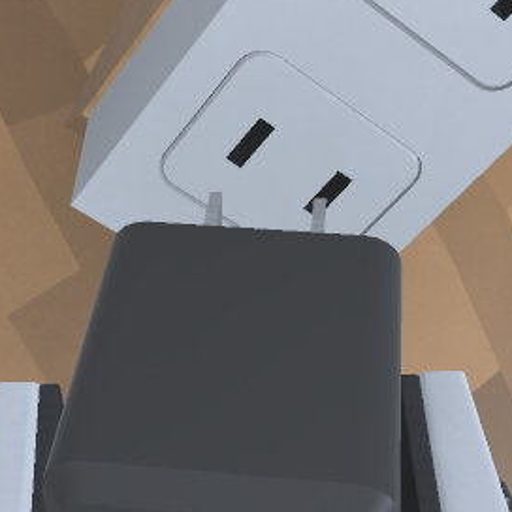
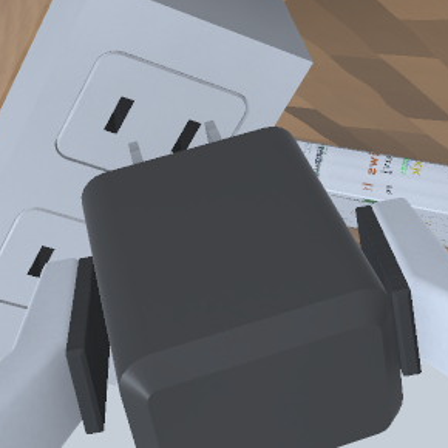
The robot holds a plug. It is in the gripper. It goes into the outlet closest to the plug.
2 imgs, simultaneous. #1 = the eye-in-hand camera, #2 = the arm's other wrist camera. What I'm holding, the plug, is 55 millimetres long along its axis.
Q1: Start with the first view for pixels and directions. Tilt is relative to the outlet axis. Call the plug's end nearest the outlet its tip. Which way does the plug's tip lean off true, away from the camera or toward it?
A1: Toward

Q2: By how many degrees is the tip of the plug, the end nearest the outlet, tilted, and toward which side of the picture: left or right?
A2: 5° to the right

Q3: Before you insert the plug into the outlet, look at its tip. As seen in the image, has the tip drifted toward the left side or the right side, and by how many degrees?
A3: The right side, 5 degrees

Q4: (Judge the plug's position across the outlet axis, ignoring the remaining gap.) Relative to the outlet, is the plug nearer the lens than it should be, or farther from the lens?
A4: Farther

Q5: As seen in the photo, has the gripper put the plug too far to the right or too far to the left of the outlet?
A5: It has put it too far to the left.

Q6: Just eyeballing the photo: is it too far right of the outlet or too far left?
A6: It's too far left.

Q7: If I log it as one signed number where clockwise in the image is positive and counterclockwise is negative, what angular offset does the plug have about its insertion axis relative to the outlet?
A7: -36°

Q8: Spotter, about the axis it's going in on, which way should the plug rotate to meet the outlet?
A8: Clockwise
